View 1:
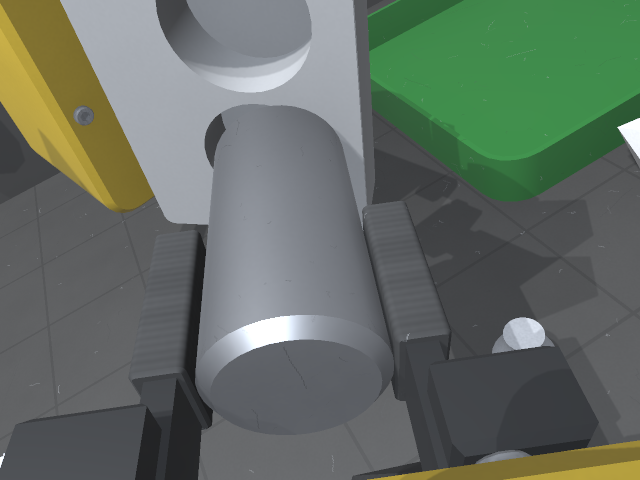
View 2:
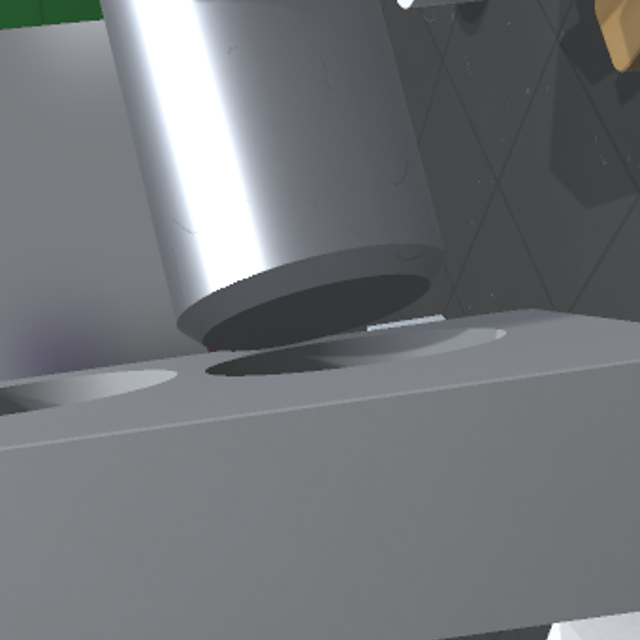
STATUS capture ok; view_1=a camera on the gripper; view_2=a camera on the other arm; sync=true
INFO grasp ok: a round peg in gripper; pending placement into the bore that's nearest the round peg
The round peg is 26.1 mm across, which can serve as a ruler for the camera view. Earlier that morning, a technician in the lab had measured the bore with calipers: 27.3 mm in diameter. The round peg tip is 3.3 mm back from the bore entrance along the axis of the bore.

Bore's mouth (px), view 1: [266, 158]
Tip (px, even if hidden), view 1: [279, 158]
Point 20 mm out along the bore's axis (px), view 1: [242, 226]
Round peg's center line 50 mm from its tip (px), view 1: [295, 363]
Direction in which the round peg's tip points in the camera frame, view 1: [-0.10, -0.67, 0.73]
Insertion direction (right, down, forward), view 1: [0.16, -0.76, 0.63]
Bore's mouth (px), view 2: [353, 350]
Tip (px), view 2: [315, 316]
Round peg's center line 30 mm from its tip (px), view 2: [242, 21]
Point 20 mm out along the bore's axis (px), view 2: [326, 123]
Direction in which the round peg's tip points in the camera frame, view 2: [0.23, 0.97, -0.09]
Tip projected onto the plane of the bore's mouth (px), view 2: [320, 350]
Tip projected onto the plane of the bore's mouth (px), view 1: [283, 148]

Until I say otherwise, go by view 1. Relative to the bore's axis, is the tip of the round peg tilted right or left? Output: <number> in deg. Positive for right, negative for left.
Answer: -12

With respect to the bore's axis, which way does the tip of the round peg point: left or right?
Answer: Left

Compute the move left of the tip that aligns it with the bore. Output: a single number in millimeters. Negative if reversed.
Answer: 3

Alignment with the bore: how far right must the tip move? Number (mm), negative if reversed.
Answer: -3

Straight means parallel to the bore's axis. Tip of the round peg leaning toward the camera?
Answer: No

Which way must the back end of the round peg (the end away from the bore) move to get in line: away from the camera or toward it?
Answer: Away from the camera

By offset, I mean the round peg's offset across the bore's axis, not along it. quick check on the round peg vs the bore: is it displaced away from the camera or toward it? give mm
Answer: toward the camera, 4 mm

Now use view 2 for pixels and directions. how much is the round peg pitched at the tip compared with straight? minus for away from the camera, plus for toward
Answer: +15°

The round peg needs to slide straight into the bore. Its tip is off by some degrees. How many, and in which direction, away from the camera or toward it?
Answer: 15 degrees, toward the camera.
